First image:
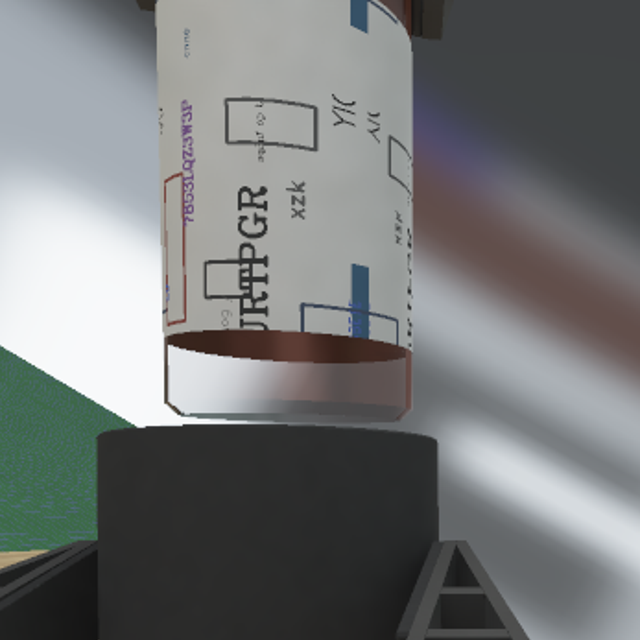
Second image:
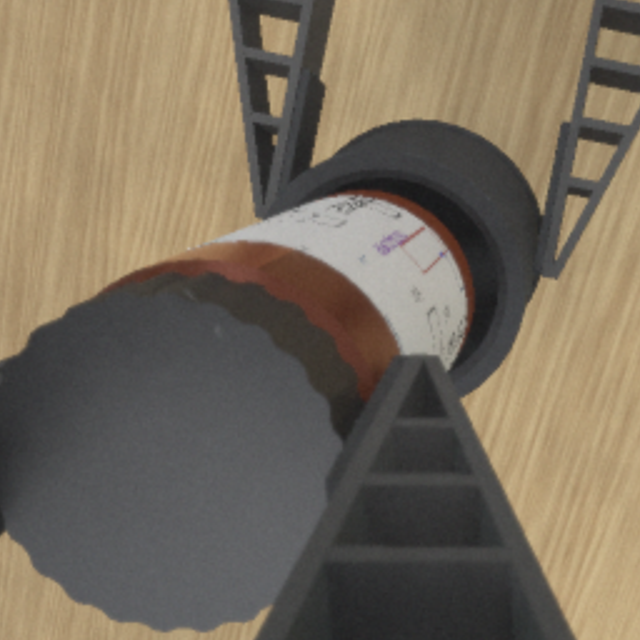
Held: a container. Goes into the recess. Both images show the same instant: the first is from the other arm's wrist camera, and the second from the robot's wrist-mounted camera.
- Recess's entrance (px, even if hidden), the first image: (279, 440)
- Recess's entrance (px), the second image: (388, 287)
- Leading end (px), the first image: (294, 418)
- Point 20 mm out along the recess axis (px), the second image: (366, 316)
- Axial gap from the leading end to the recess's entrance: 4 mm
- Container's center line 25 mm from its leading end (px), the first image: (292, 278)
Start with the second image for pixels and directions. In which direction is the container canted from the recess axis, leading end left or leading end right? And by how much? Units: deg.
1° right
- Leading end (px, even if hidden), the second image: (371, 293)
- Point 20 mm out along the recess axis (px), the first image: (278, 328)
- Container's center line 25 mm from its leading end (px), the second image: (338, 322)
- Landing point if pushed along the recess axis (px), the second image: (375, 288)
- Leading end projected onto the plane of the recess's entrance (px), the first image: (294, 440)
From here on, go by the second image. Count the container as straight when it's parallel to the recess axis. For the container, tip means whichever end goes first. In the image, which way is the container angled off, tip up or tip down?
Tip down
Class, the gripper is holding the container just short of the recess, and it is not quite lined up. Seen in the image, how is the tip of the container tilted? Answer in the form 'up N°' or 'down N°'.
down 4°
